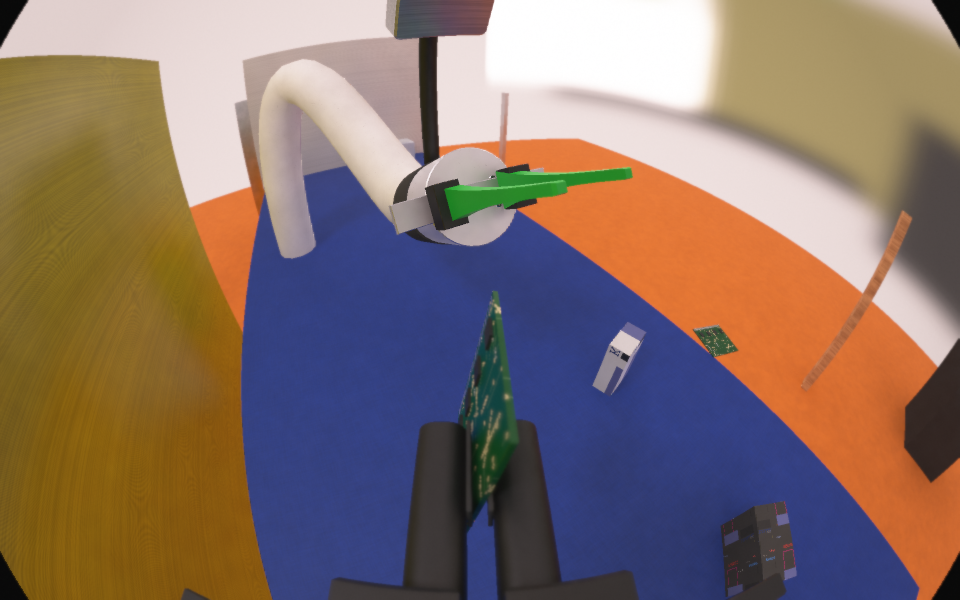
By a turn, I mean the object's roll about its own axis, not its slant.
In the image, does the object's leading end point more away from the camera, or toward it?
away
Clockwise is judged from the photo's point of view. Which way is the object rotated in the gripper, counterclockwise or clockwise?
clockwise
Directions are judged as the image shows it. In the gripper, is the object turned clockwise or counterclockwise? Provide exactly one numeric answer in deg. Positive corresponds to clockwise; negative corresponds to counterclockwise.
13
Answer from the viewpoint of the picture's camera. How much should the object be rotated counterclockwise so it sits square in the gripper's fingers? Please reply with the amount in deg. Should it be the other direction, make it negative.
13
